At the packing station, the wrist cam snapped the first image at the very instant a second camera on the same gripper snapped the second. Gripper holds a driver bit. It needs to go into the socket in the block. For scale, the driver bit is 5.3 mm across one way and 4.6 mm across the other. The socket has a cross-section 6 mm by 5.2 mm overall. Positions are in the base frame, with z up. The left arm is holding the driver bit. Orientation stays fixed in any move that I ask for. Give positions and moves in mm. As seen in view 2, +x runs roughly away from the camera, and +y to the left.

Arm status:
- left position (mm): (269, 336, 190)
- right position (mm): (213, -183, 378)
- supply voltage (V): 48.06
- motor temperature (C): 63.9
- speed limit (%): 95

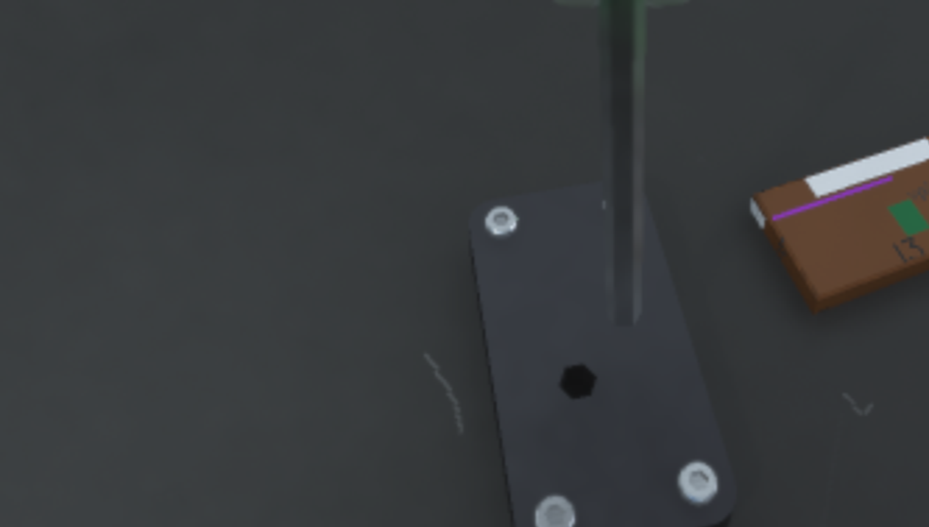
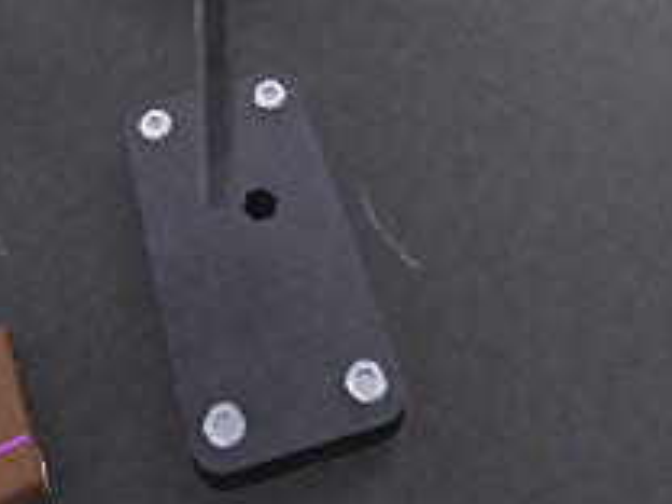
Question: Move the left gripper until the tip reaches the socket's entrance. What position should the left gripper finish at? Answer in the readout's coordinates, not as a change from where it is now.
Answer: (273, 329, 178)
